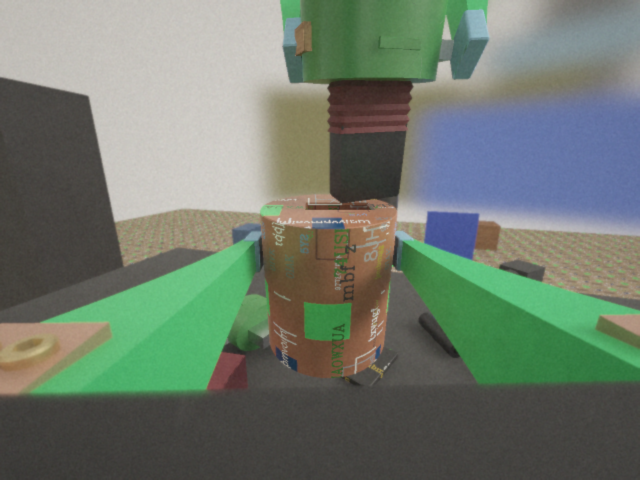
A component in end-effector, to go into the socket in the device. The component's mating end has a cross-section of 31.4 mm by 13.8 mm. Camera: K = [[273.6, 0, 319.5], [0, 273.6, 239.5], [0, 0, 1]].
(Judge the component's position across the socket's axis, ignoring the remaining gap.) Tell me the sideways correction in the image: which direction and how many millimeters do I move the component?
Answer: Left, 12.3 mm
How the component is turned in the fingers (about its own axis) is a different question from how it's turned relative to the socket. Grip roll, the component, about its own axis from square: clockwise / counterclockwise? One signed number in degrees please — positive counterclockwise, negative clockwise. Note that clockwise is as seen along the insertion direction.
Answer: 25
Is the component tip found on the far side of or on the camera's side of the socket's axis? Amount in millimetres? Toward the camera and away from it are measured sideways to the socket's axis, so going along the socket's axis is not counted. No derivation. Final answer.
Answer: 1.6 mm to the far side
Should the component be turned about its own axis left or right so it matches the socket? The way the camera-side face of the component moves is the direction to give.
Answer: Left
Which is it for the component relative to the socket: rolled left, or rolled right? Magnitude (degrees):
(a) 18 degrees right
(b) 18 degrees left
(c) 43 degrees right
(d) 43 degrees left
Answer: a
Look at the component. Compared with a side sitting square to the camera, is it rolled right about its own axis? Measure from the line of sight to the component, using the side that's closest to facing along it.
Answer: Yes
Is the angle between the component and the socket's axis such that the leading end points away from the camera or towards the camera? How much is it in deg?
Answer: 6 degrees away
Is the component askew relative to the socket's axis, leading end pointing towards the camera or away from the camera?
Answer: Away
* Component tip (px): (363, 195)
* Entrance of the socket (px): (338, 206)
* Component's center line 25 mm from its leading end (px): (366, 143)
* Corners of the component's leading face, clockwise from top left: (331, 195), (383, 189), (397, 196), (341, 203)
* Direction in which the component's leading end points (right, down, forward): [0.01, 0.90, 0.44]
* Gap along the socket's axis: 5.2 mm
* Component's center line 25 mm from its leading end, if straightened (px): (367, 142)
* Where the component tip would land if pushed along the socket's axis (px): (363, 206)
